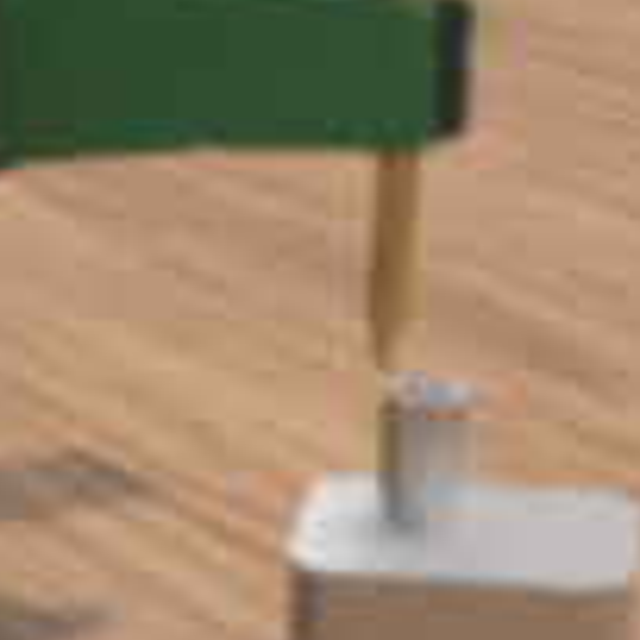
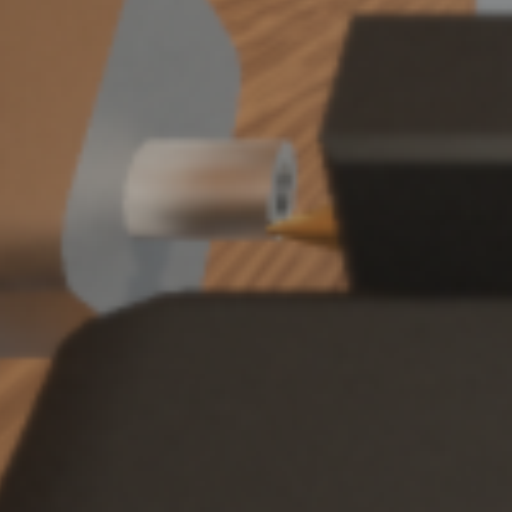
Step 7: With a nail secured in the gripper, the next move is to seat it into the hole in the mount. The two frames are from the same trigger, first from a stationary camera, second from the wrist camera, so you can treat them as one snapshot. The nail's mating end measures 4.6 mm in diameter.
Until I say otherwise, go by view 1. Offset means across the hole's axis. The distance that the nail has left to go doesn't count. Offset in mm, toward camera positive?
-4.3 mm

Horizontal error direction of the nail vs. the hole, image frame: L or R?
L
